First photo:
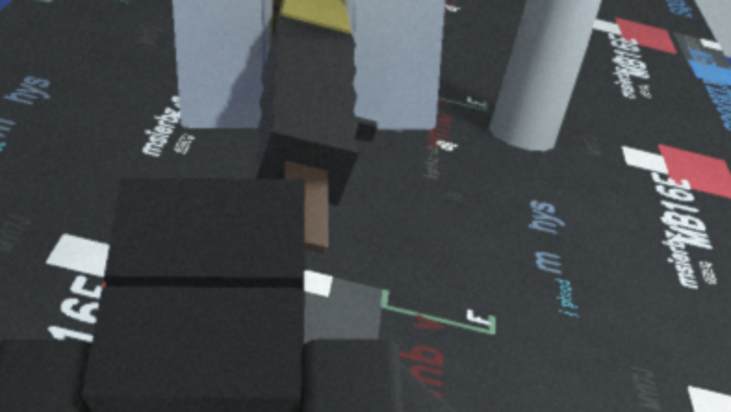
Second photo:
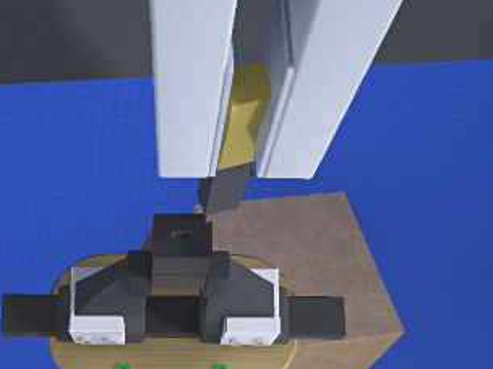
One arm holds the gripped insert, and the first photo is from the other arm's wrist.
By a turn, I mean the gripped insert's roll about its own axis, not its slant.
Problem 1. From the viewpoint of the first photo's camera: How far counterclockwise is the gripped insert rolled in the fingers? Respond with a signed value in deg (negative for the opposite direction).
-16

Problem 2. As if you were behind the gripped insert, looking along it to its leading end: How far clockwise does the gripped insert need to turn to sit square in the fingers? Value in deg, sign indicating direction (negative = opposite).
16

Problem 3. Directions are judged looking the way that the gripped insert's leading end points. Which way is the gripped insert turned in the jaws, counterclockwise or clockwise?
Counterclockwise

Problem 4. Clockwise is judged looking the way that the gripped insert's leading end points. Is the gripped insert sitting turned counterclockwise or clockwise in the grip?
Counterclockwise
